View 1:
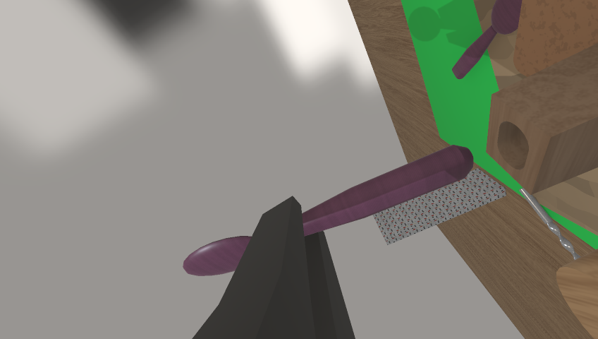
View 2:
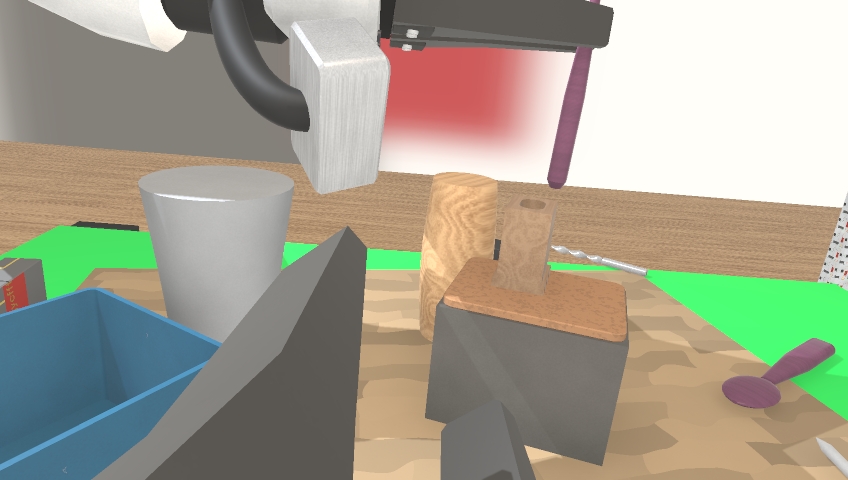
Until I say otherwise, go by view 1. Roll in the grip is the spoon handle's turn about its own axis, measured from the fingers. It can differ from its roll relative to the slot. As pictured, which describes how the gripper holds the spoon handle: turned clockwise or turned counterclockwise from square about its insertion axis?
It's held turned clockwise from square.
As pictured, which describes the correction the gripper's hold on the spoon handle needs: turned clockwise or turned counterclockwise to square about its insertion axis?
It needs to be turned counterclockwise.
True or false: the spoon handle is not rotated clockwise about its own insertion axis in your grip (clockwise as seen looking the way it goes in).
False
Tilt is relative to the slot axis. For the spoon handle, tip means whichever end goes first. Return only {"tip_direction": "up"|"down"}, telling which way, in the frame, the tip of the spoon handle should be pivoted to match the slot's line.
{"tip_direction": "up"}
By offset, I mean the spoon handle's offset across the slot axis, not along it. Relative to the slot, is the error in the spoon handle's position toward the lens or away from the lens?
Away from the lens
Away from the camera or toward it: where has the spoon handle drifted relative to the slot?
Away from it
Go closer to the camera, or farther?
Closer.
